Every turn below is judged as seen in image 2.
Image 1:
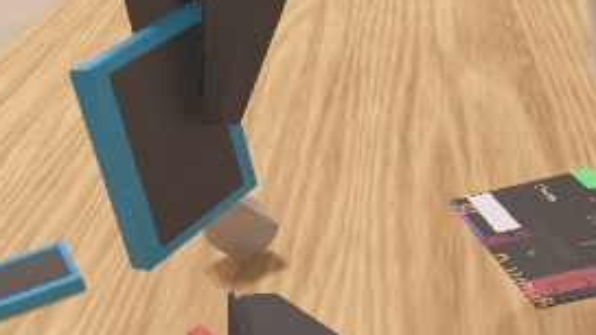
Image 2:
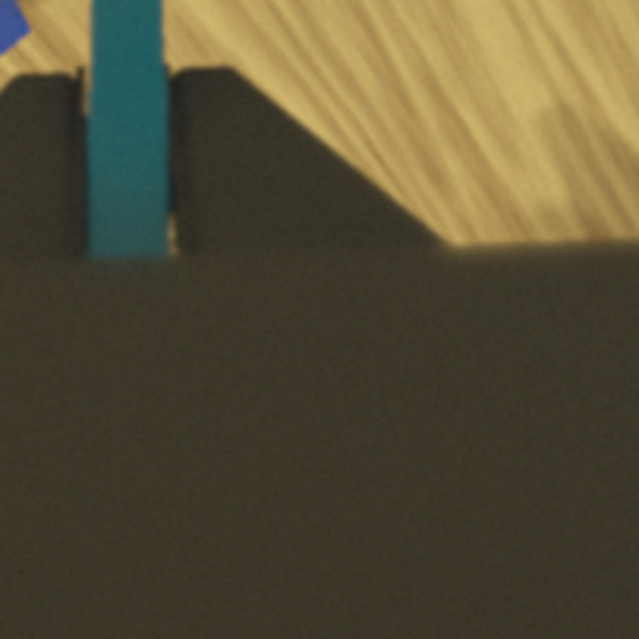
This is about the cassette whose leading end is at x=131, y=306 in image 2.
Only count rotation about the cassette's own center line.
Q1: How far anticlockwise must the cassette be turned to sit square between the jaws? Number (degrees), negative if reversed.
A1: 2
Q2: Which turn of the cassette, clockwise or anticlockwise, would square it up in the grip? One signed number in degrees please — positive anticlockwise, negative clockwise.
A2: 2
